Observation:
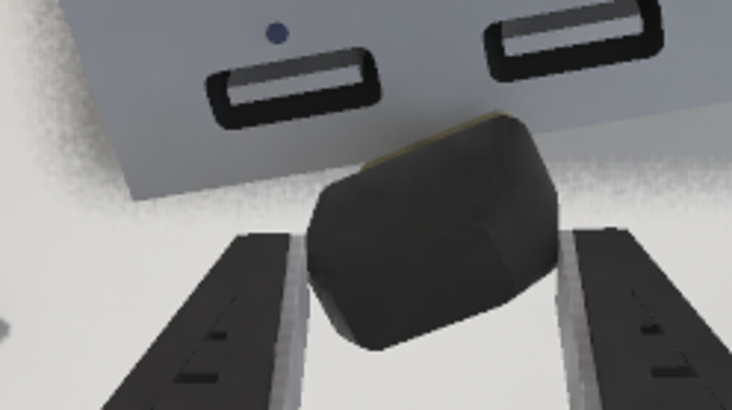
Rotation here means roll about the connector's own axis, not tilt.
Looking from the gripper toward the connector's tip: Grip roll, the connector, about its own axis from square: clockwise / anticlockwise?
Anticlockwise
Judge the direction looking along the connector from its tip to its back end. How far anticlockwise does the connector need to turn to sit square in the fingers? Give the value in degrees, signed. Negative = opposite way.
24
